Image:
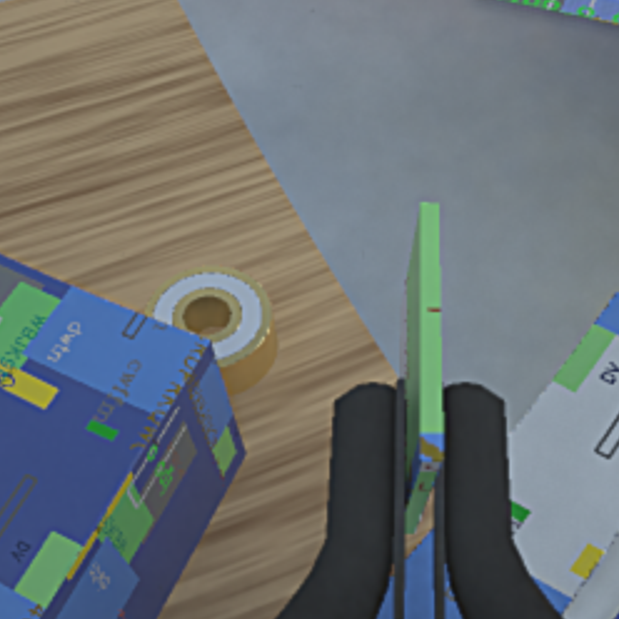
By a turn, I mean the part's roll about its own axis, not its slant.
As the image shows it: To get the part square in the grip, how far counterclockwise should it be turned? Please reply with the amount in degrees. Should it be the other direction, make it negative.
6
